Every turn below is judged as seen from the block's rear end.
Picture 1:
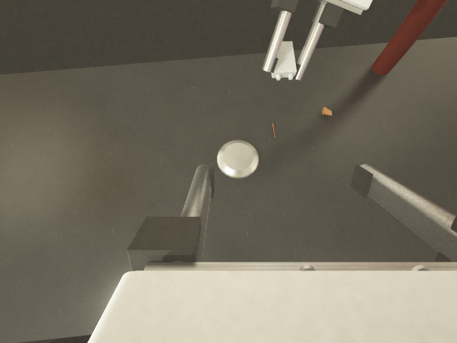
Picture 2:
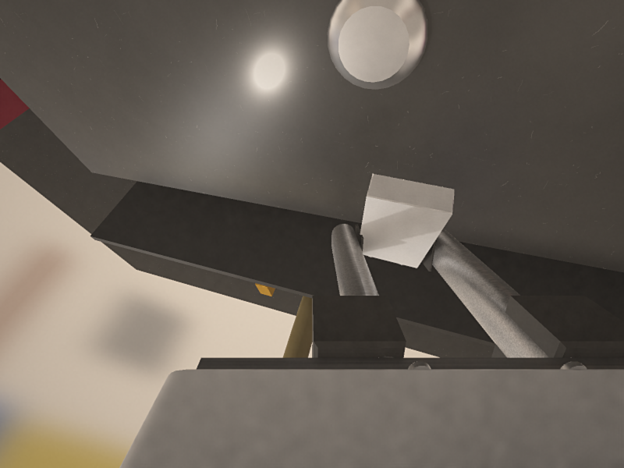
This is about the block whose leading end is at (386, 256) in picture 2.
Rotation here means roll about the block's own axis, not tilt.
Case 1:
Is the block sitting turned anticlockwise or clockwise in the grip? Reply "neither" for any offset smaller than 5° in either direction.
Clockwise
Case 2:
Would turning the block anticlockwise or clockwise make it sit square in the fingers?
Anticlockwise
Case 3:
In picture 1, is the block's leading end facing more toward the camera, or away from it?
Toward
